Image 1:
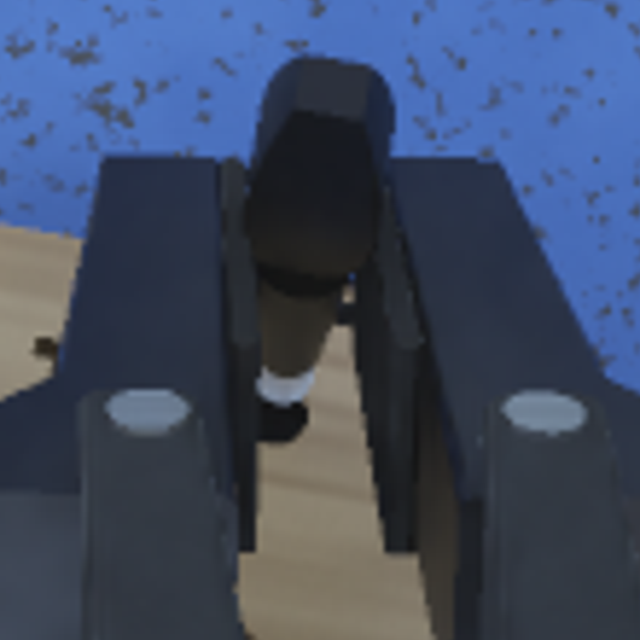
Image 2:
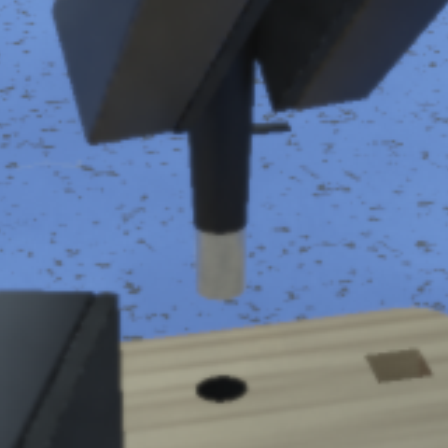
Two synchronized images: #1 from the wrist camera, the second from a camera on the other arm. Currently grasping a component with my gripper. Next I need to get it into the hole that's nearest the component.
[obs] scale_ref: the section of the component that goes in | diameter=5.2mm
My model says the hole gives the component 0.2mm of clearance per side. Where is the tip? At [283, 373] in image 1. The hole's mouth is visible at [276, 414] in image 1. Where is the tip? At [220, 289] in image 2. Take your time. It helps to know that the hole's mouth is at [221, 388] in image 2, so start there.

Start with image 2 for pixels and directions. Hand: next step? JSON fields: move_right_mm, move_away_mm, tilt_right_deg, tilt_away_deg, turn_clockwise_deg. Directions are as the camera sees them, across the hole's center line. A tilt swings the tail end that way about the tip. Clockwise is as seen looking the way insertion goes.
{"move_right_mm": 0.0, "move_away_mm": 0.0, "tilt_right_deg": 0, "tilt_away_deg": 0, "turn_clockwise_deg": 0}
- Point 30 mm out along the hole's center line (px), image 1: [294, 301]
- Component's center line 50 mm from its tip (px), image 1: [323, 143]
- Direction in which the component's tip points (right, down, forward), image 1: [-0.01, 0.52, 0.86]
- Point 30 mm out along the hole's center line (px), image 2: [219, 125]
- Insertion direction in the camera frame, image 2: [-0.04, 0.95, 0.32]
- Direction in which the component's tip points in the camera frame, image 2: [-0.04, 0.95, 0.32]
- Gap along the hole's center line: 12 mm
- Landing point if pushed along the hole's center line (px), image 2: [221, 388]
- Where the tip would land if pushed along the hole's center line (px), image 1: [276, 413]
